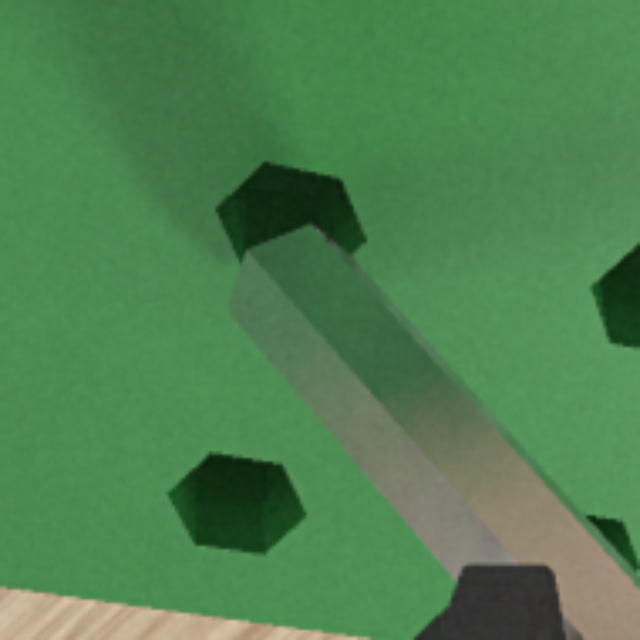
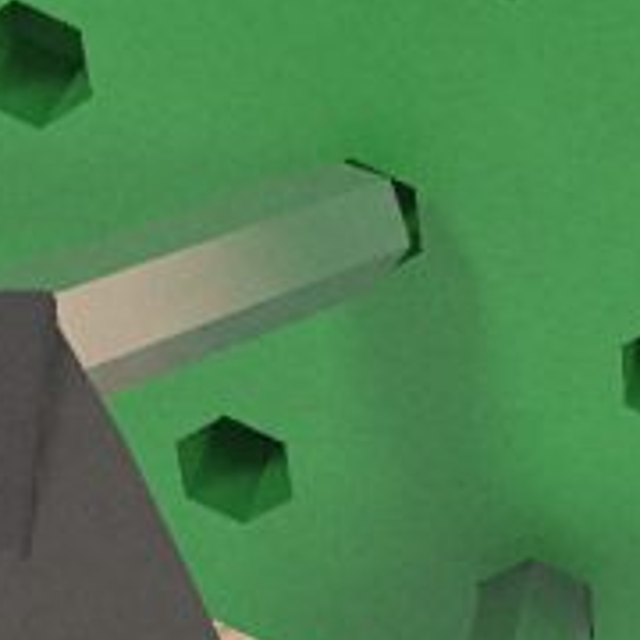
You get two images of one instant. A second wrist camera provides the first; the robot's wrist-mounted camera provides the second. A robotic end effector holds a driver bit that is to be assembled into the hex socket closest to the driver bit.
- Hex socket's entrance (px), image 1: [292, 225]
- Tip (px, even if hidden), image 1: [286, 278]
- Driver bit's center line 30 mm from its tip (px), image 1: [527, 554]
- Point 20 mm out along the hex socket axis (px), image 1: [289, 396]
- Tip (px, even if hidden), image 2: [360, 223]
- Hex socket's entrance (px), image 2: [358, 221]
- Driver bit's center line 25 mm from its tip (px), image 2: [113, 313]
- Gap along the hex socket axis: 4 mm
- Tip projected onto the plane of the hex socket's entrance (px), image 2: [370, 199]
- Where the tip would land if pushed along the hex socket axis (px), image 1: [286, 250]
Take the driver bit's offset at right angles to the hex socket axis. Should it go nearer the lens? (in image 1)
Yes
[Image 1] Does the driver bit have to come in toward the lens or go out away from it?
in
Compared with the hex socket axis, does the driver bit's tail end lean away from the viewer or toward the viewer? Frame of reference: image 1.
Away
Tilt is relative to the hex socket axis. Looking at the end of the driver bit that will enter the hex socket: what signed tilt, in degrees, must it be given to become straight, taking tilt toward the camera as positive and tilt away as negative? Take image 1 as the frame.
-4°
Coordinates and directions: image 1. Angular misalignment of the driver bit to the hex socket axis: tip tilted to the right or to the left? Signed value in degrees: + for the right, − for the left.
-28
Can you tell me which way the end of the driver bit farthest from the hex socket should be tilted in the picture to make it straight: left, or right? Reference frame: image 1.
Left
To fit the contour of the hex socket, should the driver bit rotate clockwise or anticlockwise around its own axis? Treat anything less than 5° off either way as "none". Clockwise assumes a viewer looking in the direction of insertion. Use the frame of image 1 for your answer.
Clockwise
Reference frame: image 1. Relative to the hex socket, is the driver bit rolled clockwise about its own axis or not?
No
